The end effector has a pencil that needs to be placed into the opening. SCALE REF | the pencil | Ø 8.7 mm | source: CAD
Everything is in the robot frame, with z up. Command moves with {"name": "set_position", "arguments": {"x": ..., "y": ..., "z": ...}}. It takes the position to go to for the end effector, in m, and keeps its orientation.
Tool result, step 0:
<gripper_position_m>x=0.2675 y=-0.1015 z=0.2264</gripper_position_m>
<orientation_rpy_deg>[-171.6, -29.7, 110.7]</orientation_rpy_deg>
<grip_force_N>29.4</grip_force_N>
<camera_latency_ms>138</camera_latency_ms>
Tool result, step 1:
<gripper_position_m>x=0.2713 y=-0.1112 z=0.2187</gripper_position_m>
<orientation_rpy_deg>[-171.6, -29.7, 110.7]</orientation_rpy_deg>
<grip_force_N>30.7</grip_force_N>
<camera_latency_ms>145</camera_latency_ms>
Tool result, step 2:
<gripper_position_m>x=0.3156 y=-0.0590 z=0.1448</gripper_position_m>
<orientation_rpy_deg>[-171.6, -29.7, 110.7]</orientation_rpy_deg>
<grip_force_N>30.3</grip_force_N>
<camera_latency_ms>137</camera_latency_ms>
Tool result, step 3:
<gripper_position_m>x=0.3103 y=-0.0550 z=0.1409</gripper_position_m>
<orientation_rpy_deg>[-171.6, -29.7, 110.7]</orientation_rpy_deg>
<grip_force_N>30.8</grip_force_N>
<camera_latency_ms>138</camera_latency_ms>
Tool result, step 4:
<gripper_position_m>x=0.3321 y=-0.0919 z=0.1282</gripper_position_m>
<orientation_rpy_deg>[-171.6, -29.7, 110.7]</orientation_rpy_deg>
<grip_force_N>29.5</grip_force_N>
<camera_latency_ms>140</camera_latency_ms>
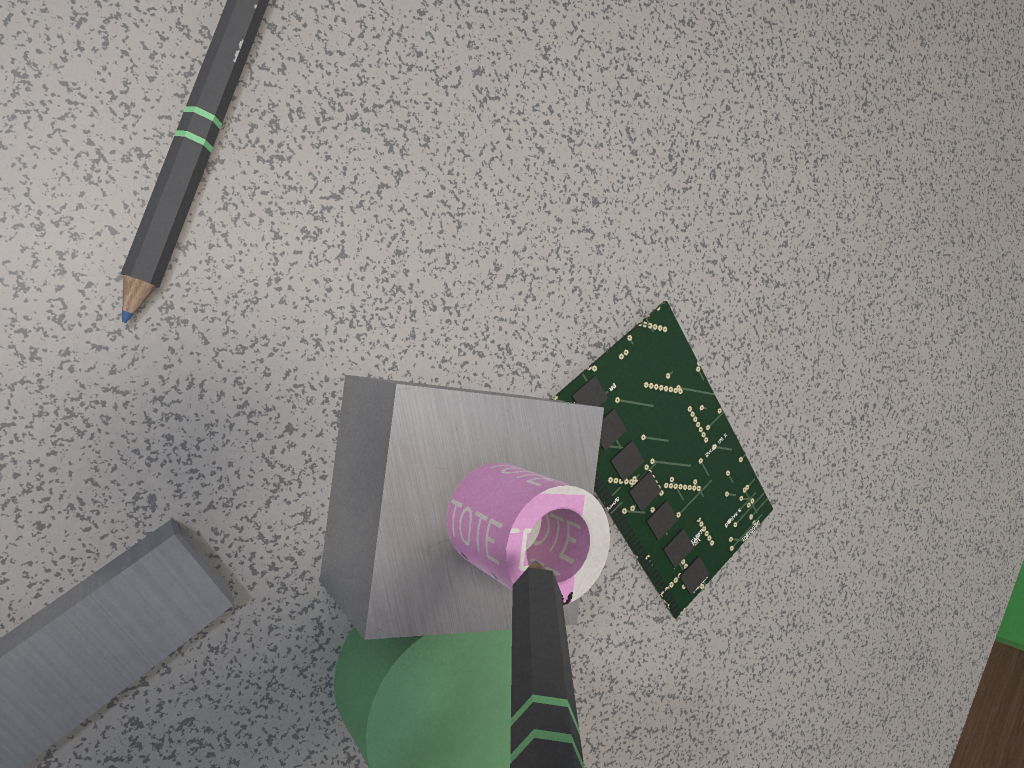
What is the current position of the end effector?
x=0.3321 y=-0.0919 z=0.1282
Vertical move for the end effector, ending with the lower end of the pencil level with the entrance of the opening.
{"name": "set_position", "arguments": {"x": 0.3321, "y": -0.0919, "z": 0.1191}}
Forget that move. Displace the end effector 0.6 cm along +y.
{"name": "set_position", "arguments": {"x": 0.3321, "y": -0.0859, "z": 0.1282}}
